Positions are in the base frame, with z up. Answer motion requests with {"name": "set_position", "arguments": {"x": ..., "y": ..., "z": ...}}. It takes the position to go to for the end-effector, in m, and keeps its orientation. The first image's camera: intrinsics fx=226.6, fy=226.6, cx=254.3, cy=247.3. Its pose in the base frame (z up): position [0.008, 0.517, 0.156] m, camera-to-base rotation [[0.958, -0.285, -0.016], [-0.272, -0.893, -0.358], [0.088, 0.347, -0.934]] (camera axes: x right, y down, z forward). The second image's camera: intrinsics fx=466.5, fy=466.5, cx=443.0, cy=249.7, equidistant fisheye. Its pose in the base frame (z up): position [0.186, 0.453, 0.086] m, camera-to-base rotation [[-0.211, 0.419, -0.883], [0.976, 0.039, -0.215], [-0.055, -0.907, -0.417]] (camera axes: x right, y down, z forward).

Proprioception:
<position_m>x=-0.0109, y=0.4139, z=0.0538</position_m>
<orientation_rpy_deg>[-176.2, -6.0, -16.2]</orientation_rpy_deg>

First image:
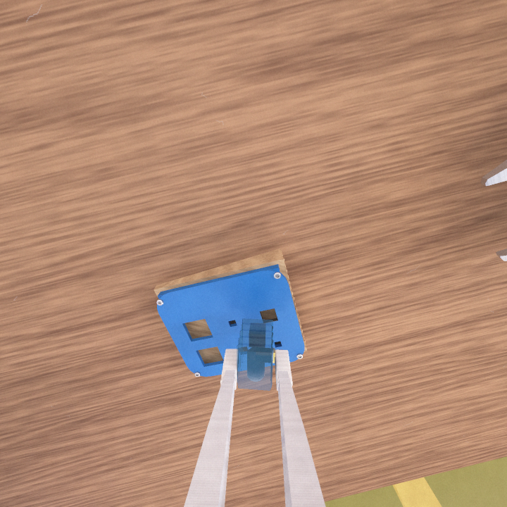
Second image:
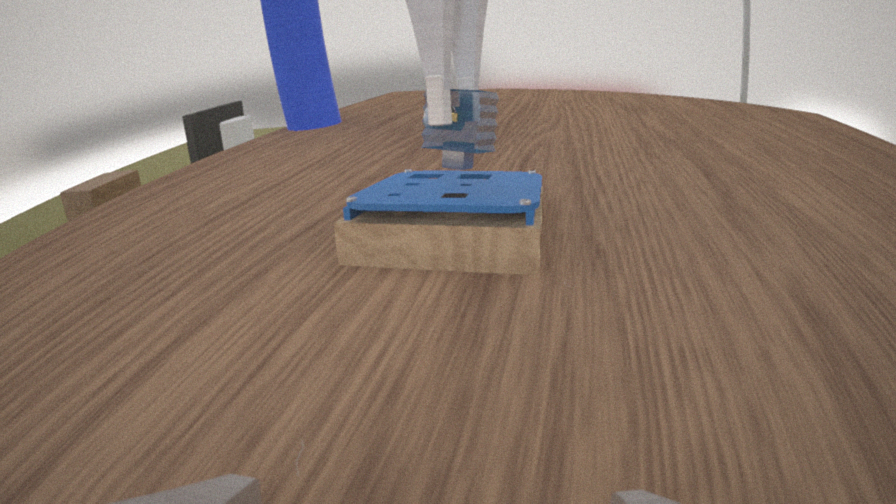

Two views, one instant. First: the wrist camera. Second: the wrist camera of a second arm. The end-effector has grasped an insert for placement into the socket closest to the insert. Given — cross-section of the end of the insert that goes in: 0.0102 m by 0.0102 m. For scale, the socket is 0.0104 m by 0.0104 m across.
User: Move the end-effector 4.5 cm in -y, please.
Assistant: {"name": "set_position", "arguments": {"x": -0.0109, "y": 0.3689, "z": 0.0538}}

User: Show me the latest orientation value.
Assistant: [-176.2, -6.0, -16.2]
